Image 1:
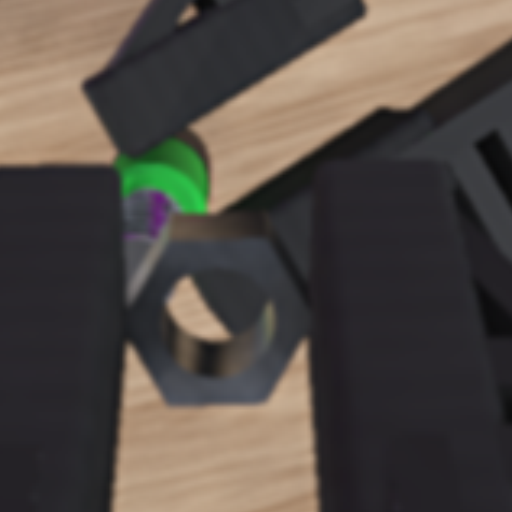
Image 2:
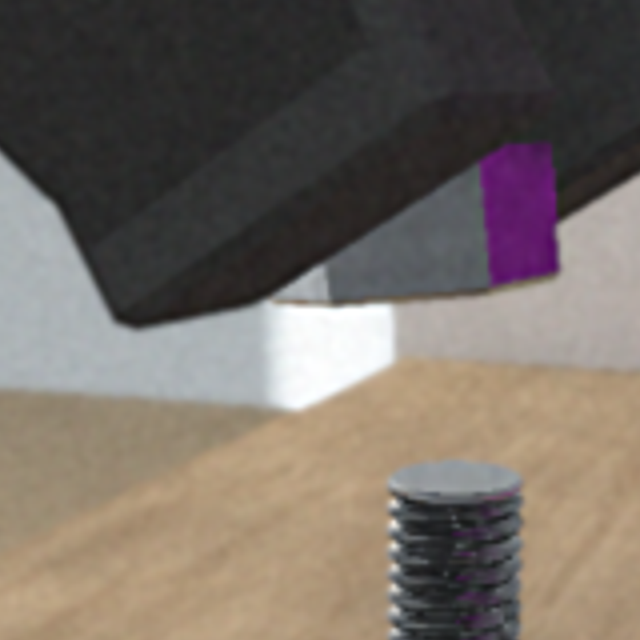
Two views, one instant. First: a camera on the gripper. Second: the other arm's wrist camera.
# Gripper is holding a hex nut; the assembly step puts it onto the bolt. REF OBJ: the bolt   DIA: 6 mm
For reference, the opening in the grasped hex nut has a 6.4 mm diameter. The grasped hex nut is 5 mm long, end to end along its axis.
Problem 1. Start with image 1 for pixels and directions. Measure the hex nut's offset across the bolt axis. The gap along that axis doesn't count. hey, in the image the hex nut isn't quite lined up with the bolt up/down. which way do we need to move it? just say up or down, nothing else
down

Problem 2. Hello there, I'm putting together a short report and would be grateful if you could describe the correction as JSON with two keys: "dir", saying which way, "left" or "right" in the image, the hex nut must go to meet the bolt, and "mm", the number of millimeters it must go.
{"dir": "left", "mm": 5.7}

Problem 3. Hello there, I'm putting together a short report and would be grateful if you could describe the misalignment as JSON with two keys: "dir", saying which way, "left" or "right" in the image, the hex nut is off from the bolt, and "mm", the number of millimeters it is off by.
{"dir": "right", "mm": 5.7}

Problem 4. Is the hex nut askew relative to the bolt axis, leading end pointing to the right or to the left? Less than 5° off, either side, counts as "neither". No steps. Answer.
neither

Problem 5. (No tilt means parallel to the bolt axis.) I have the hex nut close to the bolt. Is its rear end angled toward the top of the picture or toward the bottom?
Bottom

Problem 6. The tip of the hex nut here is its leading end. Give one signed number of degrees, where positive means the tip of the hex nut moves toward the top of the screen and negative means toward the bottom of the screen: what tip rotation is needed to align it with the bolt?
-7
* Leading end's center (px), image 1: [218, 288]
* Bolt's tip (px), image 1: [133, 279]
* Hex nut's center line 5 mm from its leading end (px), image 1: [217, 322]
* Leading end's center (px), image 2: [415, 293]
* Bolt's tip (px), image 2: [455, 476]
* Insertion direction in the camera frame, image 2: [-0.02, 0.97, 0.26]
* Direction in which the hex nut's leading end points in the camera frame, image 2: [0.08, 0.98, 0.20]
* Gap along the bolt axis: 8.6 mm
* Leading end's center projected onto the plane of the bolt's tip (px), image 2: [415, 513]
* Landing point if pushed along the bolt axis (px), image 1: [218, 254]
